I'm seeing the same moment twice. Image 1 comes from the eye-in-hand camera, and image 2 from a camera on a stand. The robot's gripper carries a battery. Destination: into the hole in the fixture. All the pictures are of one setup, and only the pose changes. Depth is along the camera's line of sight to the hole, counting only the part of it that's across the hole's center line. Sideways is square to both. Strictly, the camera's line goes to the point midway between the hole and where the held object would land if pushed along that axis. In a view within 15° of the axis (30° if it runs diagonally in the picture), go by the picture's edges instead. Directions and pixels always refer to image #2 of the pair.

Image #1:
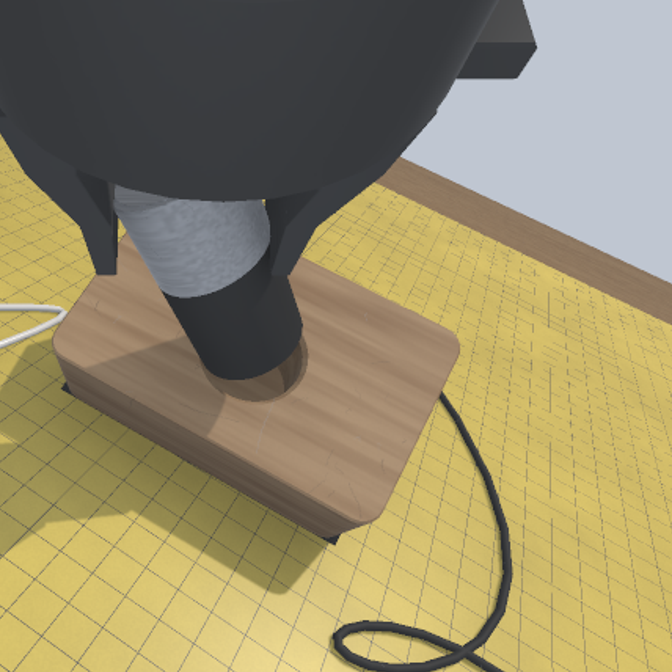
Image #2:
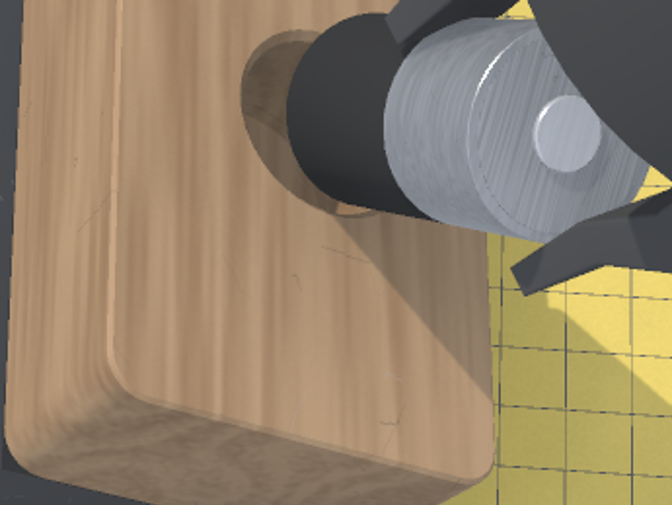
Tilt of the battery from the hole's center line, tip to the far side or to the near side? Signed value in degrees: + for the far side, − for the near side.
25
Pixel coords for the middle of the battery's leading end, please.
[371, 110]
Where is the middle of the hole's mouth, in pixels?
[328, 123]

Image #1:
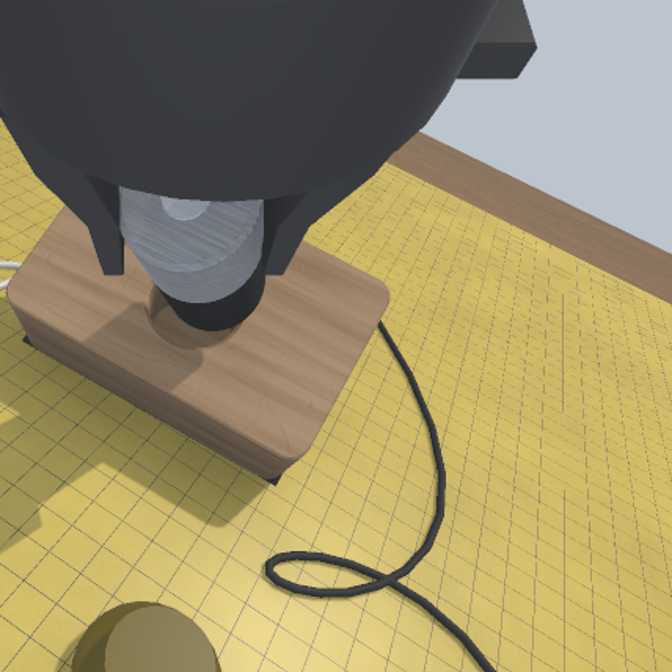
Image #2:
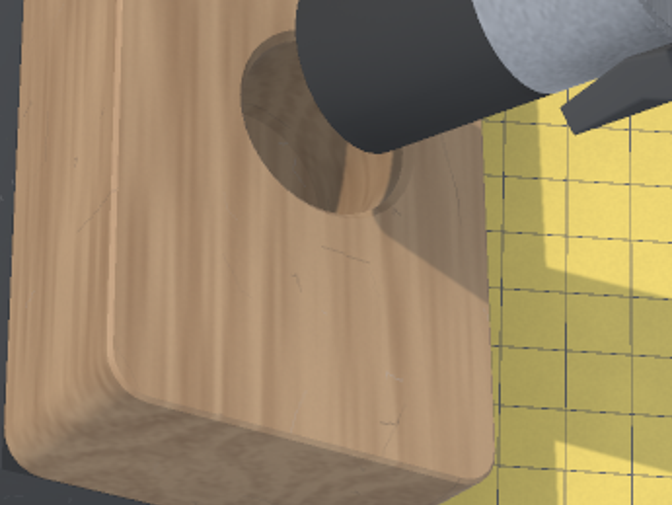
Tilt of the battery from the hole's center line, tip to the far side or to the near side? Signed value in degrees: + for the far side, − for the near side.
-9
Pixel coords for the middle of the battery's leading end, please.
[355, 61]
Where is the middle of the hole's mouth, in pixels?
[328, 123]

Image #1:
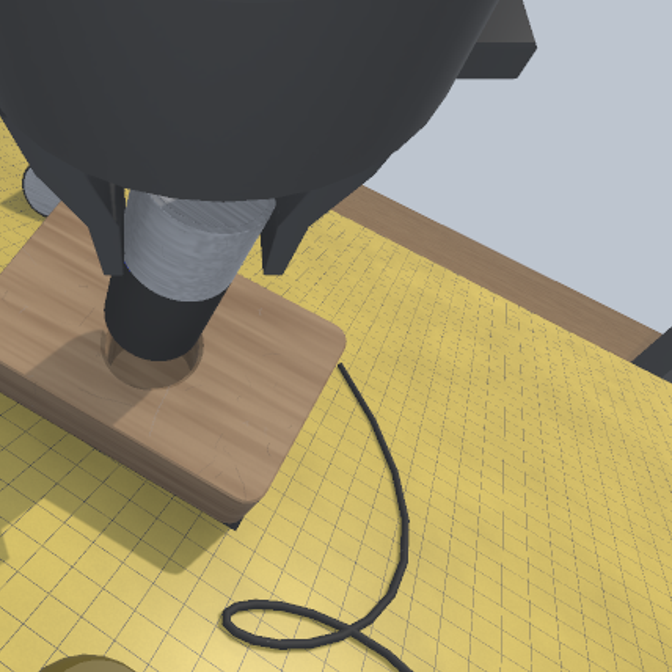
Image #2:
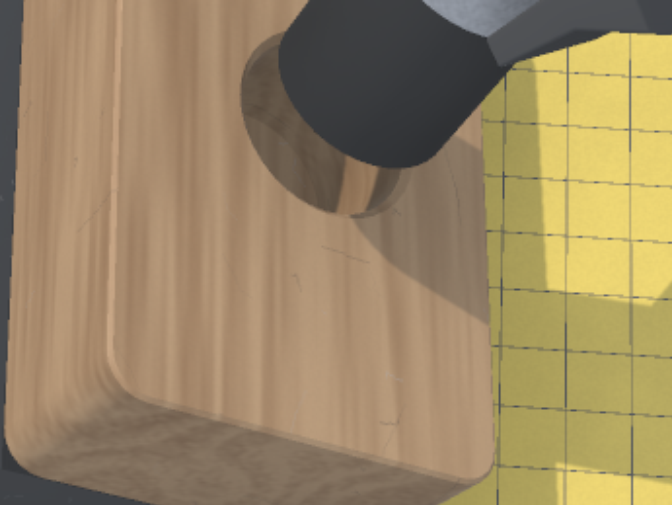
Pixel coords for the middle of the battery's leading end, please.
[363, 90]
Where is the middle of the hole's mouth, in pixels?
[328, 123]
